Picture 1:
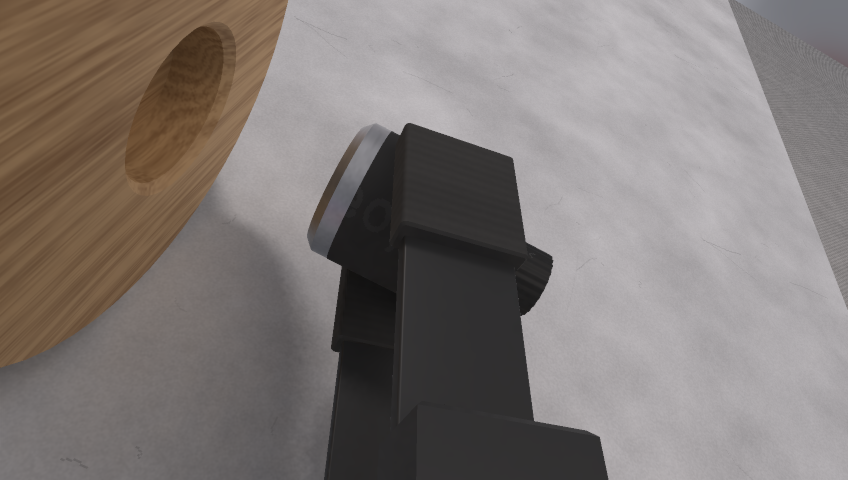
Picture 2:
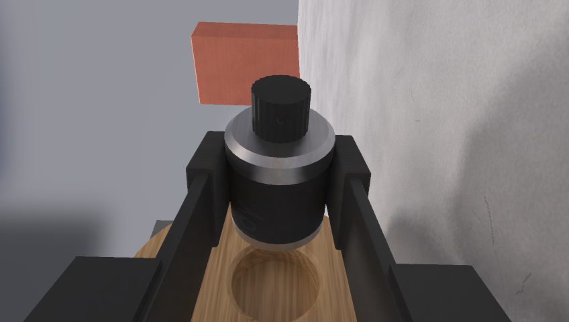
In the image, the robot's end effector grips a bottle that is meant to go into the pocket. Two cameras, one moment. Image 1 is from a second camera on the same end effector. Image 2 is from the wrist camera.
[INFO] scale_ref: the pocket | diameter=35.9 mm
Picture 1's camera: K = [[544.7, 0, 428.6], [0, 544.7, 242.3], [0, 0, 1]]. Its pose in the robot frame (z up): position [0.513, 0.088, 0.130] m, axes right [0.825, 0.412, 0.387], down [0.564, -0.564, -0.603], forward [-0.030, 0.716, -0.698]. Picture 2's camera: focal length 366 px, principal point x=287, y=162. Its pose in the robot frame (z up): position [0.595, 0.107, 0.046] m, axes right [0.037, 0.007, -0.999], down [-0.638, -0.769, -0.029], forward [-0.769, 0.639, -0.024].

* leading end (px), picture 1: x=336, y=183
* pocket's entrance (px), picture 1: x=186, y=112
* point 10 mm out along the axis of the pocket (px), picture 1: x=230, y=134
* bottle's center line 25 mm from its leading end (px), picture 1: x=436, y=234
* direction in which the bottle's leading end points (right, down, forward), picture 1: [-0.89, -0.46, -0.10]
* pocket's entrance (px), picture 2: x=275, y=278
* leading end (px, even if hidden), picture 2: x=277, y=217
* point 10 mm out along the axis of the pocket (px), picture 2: x=276, y=263
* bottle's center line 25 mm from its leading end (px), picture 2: x=279, y=163
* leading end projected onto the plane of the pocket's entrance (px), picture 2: x=276, y=274
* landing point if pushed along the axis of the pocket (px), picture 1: x=191, y=108

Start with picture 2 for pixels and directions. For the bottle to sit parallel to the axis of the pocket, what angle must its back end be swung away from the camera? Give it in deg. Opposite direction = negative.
0

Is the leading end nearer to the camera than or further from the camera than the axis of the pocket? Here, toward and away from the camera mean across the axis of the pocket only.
further

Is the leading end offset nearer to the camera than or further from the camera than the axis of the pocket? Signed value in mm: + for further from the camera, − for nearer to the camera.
1.8

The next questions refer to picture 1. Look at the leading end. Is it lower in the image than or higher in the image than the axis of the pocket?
higher

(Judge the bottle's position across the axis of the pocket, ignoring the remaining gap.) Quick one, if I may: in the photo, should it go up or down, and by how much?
Down, 1.2 mm
